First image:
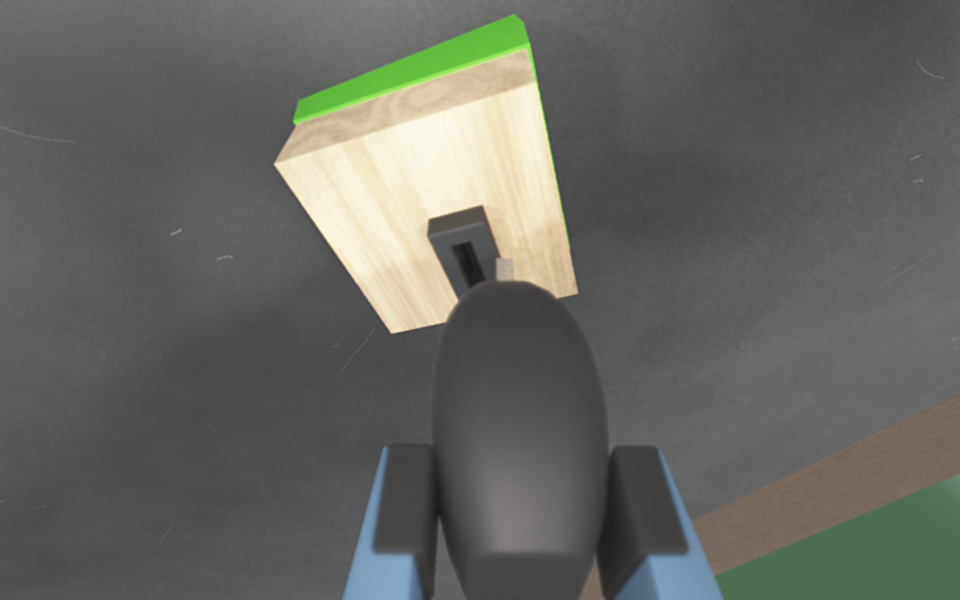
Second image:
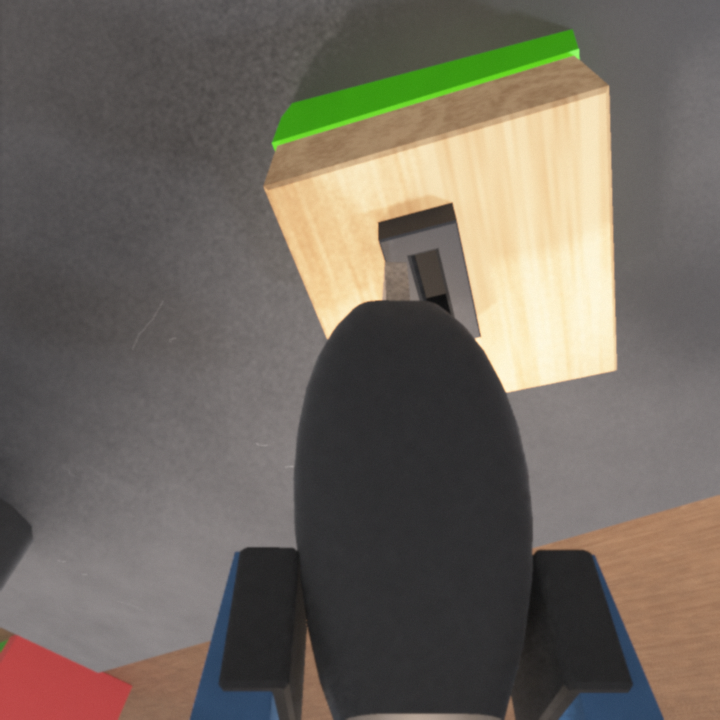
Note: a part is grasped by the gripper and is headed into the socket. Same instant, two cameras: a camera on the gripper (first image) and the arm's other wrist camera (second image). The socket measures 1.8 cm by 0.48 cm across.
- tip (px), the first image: (502, 284)
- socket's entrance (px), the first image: (471, 269)
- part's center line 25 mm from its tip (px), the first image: (507, 349)
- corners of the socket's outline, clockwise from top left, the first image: (452, 247), (470, 242), (489, 290), (472, 294)
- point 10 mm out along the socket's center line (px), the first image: (471, 296)
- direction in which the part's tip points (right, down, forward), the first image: [0.00, -0.61, 0.79]
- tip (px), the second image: (392, 295)
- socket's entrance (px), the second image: (433, 292)
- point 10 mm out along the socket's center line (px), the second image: (437, 322)
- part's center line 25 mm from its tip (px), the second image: (398, 397)
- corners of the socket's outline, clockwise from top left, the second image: (410, 257), (435, 251), (453, 325), (430, 330)
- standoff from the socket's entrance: 4 mm
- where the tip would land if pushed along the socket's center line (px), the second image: (392, 284)
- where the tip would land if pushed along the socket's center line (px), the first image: (501, 274)
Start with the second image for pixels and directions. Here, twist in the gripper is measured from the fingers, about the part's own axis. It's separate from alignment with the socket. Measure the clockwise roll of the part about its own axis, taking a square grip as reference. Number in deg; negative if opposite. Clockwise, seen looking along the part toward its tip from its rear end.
0
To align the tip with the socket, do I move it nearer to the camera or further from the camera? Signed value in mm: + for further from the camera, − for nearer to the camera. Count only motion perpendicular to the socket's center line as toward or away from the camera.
3
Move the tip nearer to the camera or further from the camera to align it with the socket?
further
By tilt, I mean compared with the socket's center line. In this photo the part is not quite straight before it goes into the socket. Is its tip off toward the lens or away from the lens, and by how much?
Toward the lens, 8°
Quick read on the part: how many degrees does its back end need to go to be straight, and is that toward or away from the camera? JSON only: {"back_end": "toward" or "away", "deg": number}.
{"back_end": "toward", "deg": 8}
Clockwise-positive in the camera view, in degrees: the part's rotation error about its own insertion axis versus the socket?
18°
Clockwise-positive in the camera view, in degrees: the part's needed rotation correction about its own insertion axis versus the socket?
-18°
